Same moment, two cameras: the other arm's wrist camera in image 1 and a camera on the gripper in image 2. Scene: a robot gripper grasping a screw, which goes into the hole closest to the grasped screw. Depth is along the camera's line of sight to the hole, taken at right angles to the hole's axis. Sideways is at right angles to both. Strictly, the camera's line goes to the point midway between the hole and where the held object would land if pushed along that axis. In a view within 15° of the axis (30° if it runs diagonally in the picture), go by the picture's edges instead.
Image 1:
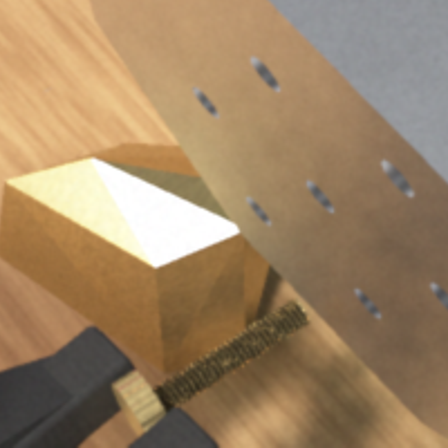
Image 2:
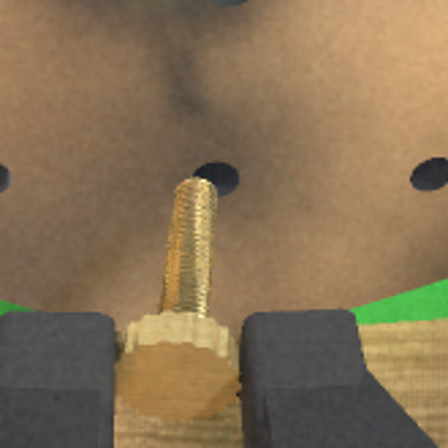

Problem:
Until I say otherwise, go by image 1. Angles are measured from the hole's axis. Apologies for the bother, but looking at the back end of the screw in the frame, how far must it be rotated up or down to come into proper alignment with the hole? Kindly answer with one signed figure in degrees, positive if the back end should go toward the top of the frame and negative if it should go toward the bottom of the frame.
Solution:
-8°
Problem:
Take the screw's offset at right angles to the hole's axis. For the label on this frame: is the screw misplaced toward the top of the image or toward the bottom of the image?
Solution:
Top
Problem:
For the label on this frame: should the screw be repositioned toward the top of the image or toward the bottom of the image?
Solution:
Bottom
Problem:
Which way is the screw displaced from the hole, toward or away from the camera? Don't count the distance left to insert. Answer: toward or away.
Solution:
toward
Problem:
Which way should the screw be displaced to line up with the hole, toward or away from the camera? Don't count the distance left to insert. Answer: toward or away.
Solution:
away
